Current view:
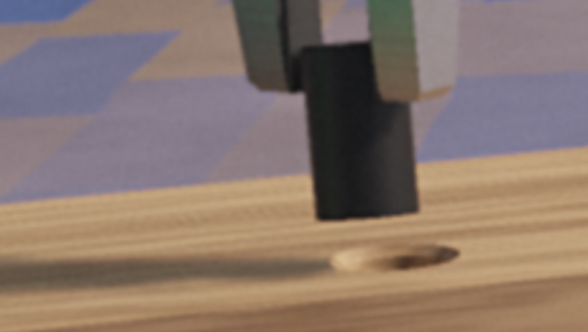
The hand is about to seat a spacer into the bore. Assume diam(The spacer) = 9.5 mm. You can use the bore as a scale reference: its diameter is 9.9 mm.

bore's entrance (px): [395, 257]
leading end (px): [367, 216]
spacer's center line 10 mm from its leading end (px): [357, 104]
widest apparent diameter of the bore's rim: 110 px
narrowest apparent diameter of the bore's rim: 23 px
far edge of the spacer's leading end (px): [367, 211]
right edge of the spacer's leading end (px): [420, 211]
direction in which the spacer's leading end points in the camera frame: [0.09, 1.00, -0.03]
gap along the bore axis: 4.7 mm
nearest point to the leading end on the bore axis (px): [391, 206]
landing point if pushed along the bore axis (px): [371, 267]

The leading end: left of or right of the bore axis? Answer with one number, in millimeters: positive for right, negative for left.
-2.2

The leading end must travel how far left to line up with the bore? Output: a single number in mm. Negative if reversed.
-2.2

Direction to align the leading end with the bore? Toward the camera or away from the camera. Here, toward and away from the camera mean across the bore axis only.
away

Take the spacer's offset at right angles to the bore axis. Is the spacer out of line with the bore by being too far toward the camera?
Yes

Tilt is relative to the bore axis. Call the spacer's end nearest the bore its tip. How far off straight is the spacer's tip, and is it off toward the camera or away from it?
7°, toward the camera

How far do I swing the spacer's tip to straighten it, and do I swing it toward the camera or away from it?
7°, away from the camera
